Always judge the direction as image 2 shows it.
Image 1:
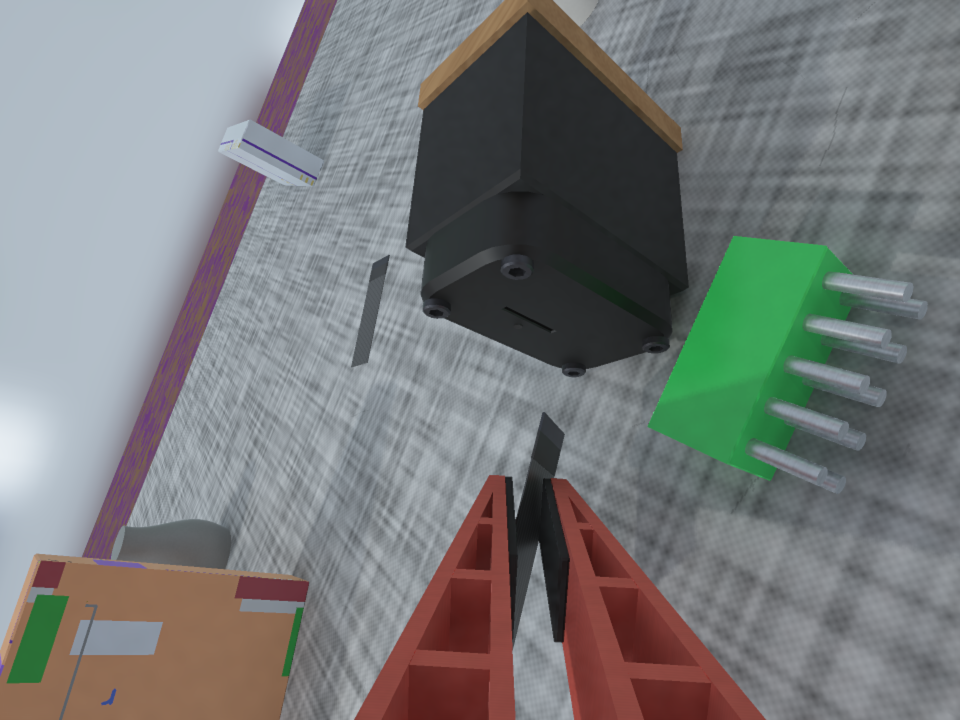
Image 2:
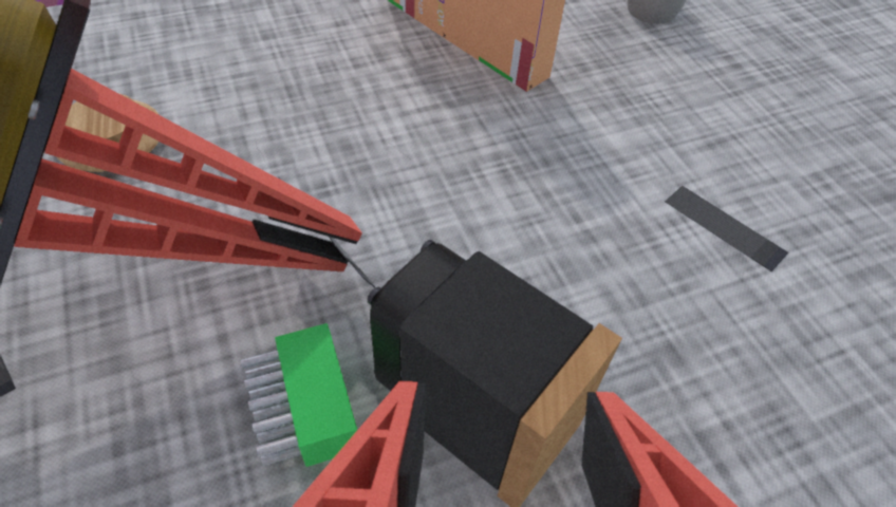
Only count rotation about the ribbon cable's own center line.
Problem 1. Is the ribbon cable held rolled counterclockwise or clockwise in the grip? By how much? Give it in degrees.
Clockwise, 24 degrees

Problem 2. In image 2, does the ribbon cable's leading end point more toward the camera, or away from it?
Toward

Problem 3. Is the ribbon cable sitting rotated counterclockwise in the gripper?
No
